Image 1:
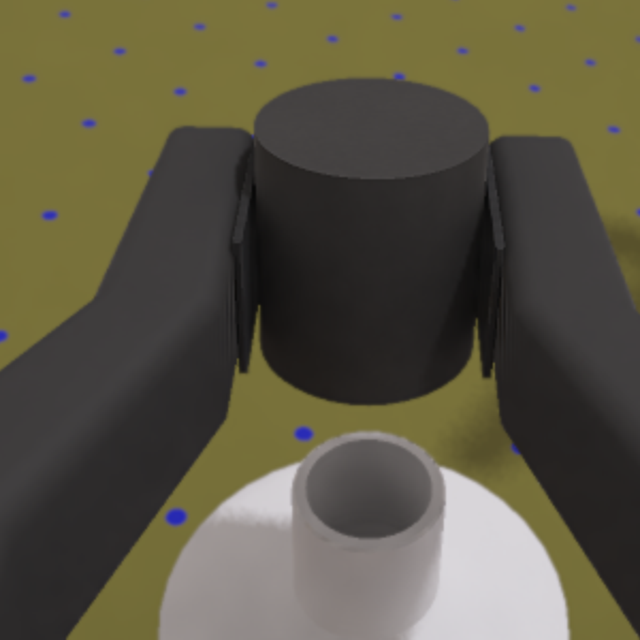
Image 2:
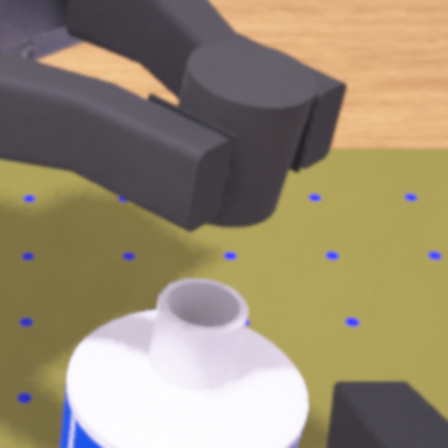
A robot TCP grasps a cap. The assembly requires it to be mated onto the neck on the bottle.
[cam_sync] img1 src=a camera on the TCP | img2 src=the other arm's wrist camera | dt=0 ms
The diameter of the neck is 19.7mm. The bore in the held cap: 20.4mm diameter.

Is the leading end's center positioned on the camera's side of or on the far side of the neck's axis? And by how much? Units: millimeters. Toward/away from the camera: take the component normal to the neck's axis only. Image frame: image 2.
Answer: 2.0 mm to the far side
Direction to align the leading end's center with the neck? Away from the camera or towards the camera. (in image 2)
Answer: towards
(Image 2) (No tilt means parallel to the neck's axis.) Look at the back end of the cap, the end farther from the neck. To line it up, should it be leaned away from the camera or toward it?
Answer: Away
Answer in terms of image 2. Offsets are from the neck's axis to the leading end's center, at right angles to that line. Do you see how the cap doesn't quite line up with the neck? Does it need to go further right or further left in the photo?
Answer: It needs to go further right.
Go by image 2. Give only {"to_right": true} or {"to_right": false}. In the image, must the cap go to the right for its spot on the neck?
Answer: {"to_right": true}
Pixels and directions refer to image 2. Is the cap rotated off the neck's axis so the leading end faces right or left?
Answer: left
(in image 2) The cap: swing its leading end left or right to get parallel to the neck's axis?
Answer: right
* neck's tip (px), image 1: (369, 486)
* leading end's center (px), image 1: (366, 337)
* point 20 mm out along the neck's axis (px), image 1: (372, 368)
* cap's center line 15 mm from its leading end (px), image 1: (369, 223)
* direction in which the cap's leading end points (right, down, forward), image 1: [-0.03, 0.90, 0.43]
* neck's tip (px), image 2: (203, 303)
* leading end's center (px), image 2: (218, 192)
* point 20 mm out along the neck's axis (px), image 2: (218, 227)
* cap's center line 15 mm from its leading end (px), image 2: (236, 128)
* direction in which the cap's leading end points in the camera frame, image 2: [-0.10, 0.69, 0.72]
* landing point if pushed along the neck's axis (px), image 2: (197, 297)
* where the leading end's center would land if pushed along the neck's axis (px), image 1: (362, 501)
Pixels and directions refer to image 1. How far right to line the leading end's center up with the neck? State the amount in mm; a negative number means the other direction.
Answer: 0.8
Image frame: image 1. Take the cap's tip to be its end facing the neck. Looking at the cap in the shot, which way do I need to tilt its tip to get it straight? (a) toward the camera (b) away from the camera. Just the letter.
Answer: b
